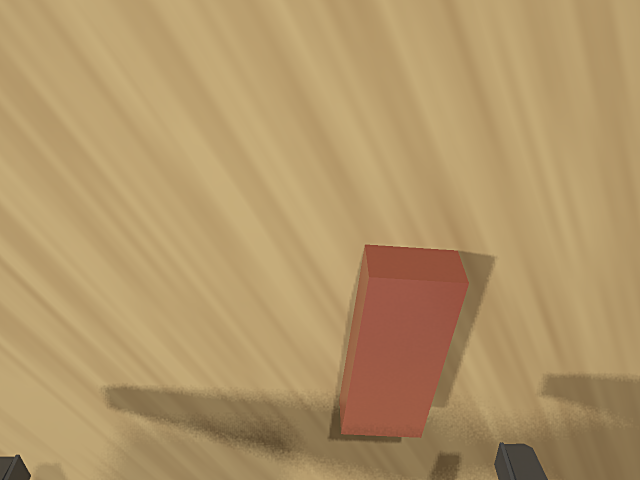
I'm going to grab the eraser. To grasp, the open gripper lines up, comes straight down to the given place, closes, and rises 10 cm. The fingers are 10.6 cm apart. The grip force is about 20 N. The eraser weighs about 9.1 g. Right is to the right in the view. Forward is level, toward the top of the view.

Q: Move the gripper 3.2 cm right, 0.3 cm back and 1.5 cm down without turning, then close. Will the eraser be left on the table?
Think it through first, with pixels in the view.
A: Open fingertips: (181, 419) and (607, 408)
Their height above the table: 0.8 cm
Way in: clear.
The fingers overlap it by 0.3 cm from their tips.
Width at the pads: 2.0 cm
Once gripped, the pads press on it head-on.
Weight: about 9.1 g
Center of mass: (395, 348), 2.0 cm horizontally from the middle of where it's gripped
The pads can hold that.
Answer: No.
